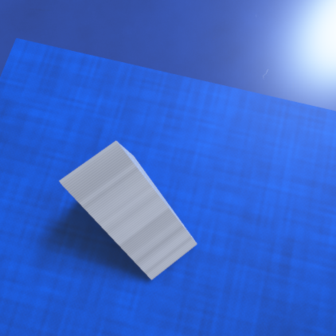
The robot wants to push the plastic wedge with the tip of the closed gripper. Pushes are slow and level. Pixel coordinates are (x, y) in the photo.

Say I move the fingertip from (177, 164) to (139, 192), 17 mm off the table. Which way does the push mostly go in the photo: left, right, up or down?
left

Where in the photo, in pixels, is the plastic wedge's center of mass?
(128, 201)

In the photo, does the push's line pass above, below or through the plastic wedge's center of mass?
Through it

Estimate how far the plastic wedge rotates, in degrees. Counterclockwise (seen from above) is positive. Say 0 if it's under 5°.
0
